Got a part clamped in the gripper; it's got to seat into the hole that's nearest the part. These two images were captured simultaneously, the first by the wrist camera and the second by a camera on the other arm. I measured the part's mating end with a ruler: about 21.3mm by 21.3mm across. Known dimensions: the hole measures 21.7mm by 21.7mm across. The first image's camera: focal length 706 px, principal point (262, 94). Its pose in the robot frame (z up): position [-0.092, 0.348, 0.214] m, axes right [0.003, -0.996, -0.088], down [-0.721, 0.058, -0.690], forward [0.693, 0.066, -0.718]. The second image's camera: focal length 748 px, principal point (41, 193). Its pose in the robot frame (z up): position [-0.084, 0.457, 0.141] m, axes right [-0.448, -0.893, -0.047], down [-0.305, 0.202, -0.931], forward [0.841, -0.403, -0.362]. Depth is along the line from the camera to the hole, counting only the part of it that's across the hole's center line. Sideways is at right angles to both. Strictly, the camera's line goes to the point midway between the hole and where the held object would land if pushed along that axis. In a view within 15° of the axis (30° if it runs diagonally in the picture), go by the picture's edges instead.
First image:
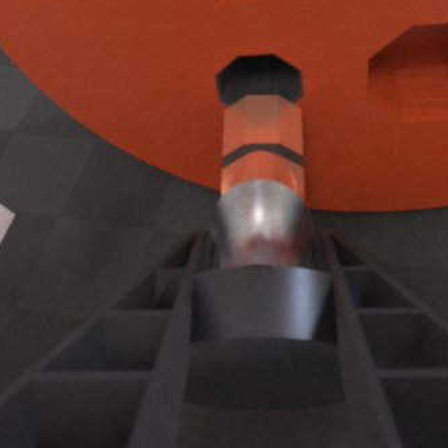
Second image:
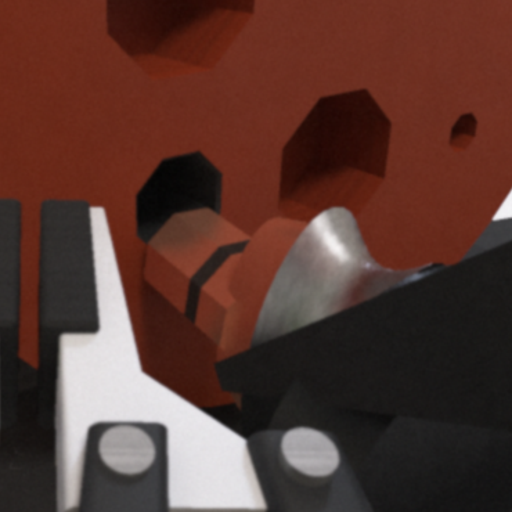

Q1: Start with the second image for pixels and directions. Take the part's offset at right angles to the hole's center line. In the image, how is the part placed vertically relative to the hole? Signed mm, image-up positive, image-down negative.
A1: -8.8 mm
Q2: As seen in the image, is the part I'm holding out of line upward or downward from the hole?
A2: downward
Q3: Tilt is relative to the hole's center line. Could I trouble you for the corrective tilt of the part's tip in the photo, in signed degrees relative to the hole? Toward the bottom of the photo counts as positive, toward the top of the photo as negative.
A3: +5.6°
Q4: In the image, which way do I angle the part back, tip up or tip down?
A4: Tip down
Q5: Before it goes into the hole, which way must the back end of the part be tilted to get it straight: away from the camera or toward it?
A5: The back end must be tilted 3.5° toward the camera.
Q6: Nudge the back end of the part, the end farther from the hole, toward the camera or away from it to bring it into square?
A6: Toward the camera
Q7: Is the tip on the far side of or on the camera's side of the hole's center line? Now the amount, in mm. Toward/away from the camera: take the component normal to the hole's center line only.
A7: Far side, 6.6 mm
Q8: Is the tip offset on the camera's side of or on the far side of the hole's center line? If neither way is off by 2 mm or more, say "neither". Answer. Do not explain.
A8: Far side
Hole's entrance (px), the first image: (259, 86)
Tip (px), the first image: (263, 116)
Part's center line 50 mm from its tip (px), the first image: (263, 285)
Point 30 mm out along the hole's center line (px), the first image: (258, 173)
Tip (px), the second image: (182, 250)
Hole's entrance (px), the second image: (180, 204)
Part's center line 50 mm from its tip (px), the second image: (351, 384)
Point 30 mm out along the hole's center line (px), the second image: (274, 253)
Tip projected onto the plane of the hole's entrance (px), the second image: (179, 248)
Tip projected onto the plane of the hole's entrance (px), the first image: (263, 113)
